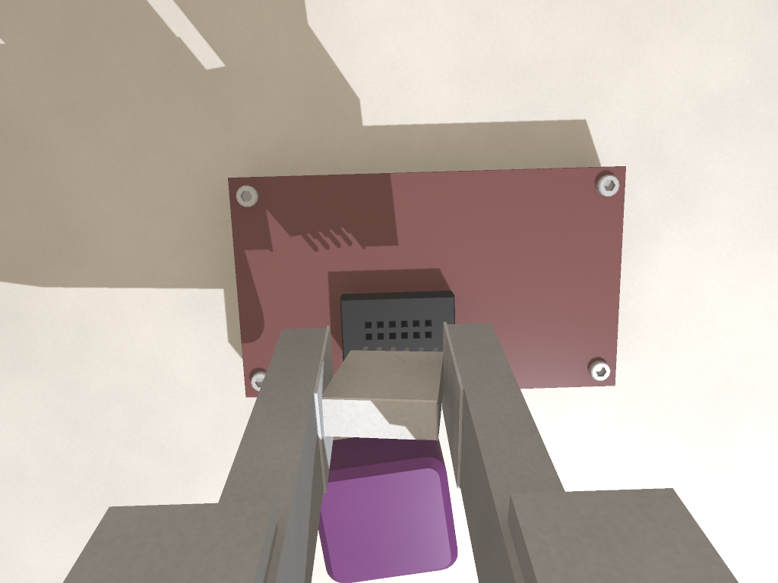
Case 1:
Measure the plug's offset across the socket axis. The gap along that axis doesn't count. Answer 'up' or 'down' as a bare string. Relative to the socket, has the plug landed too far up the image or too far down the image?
down
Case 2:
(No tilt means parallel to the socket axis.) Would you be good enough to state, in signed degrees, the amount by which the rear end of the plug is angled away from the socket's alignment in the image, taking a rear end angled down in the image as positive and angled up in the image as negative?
+2°
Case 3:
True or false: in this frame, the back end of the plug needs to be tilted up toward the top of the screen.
True
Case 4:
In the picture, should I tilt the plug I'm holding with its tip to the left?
Yes
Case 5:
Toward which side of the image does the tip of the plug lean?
Right
